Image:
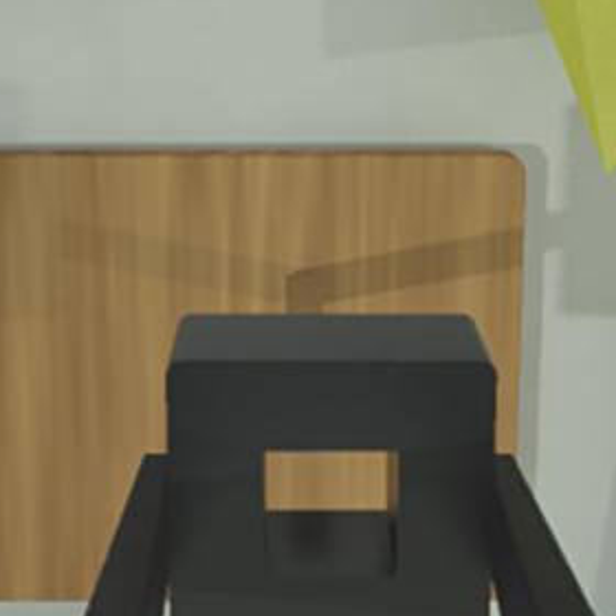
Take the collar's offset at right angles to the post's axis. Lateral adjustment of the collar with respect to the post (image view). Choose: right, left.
Left
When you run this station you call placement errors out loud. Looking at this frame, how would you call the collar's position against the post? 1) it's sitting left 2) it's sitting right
2
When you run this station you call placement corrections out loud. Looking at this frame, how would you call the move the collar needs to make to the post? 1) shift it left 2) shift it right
1
